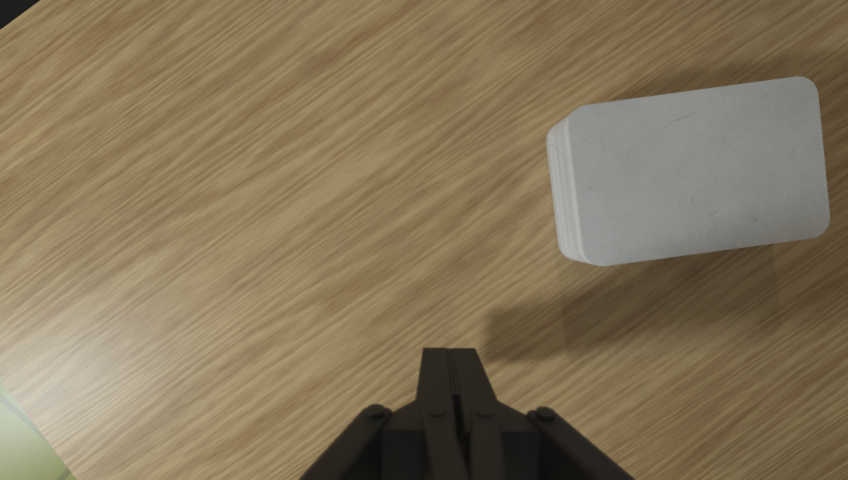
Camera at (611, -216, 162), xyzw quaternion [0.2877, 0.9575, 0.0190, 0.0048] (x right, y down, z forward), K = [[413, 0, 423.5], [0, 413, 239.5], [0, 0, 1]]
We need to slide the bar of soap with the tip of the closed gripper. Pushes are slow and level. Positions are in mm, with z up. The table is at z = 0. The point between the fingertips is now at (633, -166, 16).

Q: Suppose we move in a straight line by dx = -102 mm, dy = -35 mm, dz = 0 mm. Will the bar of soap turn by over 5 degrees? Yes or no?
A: Yes

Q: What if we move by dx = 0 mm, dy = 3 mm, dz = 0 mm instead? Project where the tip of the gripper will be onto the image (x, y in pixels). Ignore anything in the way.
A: (452, 377)

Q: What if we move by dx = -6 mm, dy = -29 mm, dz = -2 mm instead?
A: (418, 294)
